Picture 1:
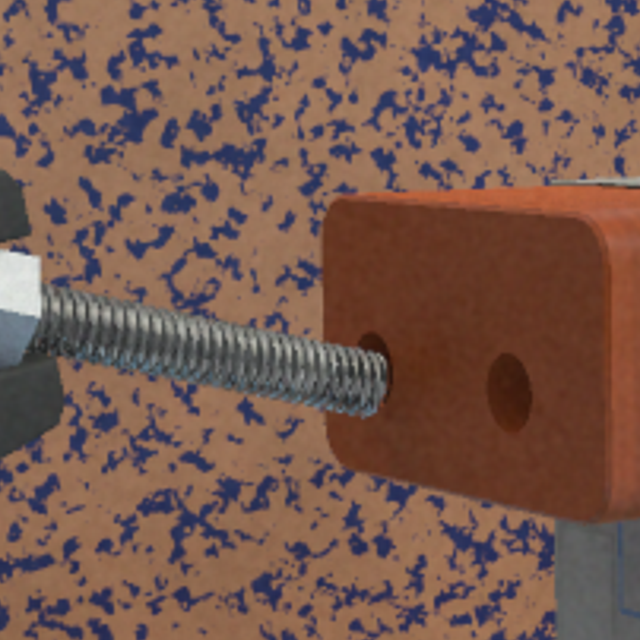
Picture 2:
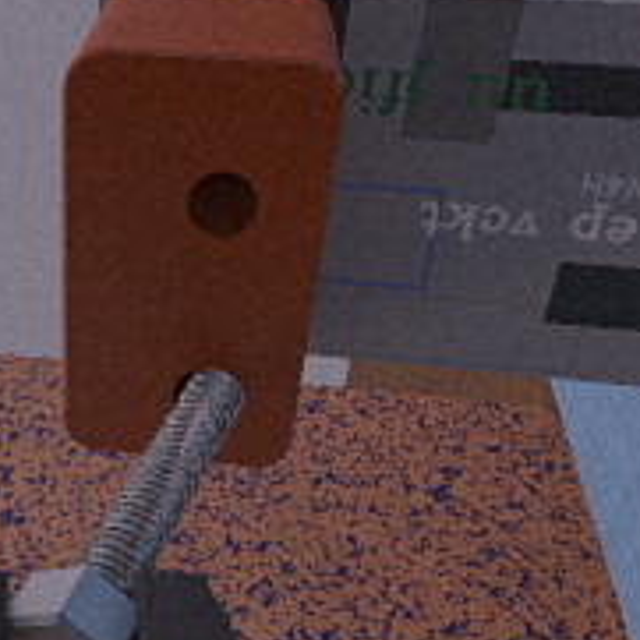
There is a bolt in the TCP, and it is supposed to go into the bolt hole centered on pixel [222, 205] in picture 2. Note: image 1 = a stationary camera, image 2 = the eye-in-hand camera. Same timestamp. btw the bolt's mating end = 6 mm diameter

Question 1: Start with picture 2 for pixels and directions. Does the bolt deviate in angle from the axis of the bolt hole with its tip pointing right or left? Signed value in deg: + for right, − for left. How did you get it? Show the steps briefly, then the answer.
Tip at (216, 391)
30 mm back along its center line: (105, 581)
If it were straight, that would be at (197, 603)
The difference has a component of 93.6 px left
At about 12.41 px/mm, that's 93.6 / 12.41 = 7.5 mm
Its tail end leans asin(7.5 / 30) = 14° that way, so its tip points right
Answer: +14

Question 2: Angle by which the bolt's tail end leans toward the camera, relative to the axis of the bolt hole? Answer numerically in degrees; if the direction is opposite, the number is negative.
0

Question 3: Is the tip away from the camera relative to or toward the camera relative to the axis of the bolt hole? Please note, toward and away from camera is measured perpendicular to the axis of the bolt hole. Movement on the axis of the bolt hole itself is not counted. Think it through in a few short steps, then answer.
Picture 2: tip at (216, 391), bolt hole at (222, 205)
Picture 1: tip at (372, 385), bolt hole at (508, 393)
Let g be the gap along the axis, d the offset away from picture 2's camera, and s the offset to the right in picture 2
s ≈ 1.2 mm
In picture 2 it looks 19.3 mm out along the axis: 0.41 g + 0.91 d - 0.01 s = 19.3
In picture 1 it looks 11.9 mm out along the axis: 0.84 g + 0.53 d + 0.08 s = 11.9
Solving: g = 0.9 mm, d = 20.8 mm
Answer: away
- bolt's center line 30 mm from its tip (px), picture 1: (58, 321)
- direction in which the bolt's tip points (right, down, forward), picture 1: [0.75, 0.18, 0.64]
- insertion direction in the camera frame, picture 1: [0.77, -0.07, 0.63]
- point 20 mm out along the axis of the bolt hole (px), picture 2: (210, 310)
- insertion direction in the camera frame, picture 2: [0.17, -0.54, 0.83]
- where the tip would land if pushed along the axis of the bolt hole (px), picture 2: (216, 387)
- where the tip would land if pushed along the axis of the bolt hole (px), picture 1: (380, 384)

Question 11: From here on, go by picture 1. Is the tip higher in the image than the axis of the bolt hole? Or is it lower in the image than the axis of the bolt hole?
higher
